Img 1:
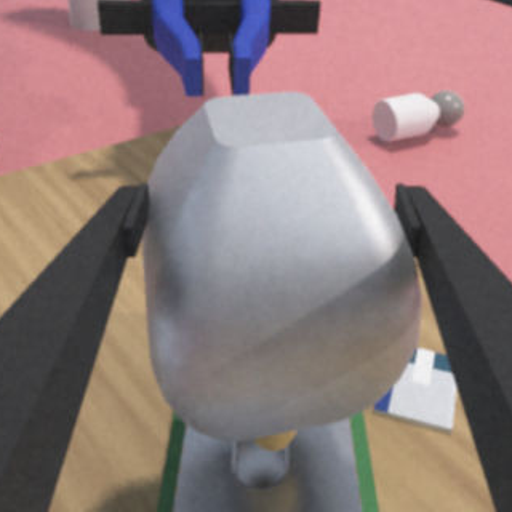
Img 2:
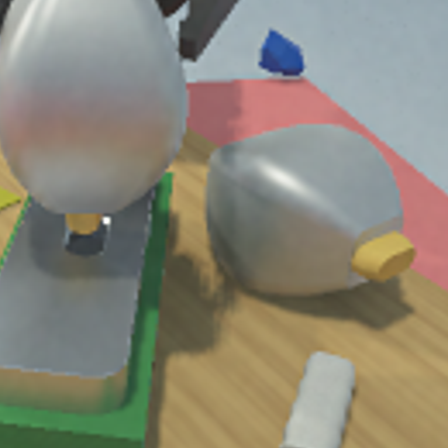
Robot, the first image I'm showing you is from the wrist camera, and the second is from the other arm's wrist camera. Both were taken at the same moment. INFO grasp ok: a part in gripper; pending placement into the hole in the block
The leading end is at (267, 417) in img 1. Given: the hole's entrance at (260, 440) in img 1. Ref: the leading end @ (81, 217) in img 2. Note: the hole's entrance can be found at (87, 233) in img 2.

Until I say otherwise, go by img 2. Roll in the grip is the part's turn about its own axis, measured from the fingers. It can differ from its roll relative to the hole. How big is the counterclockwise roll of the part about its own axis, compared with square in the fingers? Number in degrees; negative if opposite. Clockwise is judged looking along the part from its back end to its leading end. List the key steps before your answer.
Across its leading end, its midline runs from (67, 218) to (96, 217)
Square in the fingers, that would run from (67, 216) to (96, 219)
So it's rolled about 12° counterclockwise
Final answer: +12
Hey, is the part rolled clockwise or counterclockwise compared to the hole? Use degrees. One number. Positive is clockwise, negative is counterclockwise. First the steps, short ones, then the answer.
Across its leading end, its midline runs from (67, 218) to (96, 217)
Matched to the hole, that would run from (67, 216) to (96, 219)
So it's rolled about 12° counterclockwise
Final answer: -12
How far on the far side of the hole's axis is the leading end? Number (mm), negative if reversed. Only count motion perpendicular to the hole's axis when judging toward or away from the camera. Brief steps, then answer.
Img 2: leading end at (81, 217), hole at (87, 233)
Img 1: leading end at (267, 417), hole at (260, 440)
Let g be the gap along the axis, d the offset away from img 2's camera, and s the offset to the right in img 2
s ≈ -1.9 mm
In img 2 it looks 4.9 mm out along the axis: 0.85 g + 0.53 d = 4.9
In img 1 it looks 5.1 mm out along the axis: 0.65 g - 0.75 d - 0.08 s = 5.1
Solving: g = 6.4 mm, d = -1.0 mm
Final answer: -1.0
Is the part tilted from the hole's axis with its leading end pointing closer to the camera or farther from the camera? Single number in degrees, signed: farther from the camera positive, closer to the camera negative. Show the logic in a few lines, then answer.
If it were straight, the part would be seen about 59° from end-on
It's seen about 60° from end-on
Its back end leans 60 - 59 = 1° farther from the camera, so its leading end points closer to the camera
Final answer: -1
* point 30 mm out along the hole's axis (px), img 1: (259, 343)
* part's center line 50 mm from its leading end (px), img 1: (267, 240)
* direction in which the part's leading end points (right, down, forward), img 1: [0.00, 0.92, 0.40]
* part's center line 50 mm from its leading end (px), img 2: (87, 64)
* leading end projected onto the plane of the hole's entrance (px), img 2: (81, 235)
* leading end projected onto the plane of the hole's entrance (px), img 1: (267, 436)
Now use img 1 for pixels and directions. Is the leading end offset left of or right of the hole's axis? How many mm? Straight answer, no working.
right, 1.8 mm
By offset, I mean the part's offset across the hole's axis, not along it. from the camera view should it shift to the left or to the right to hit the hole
to the left
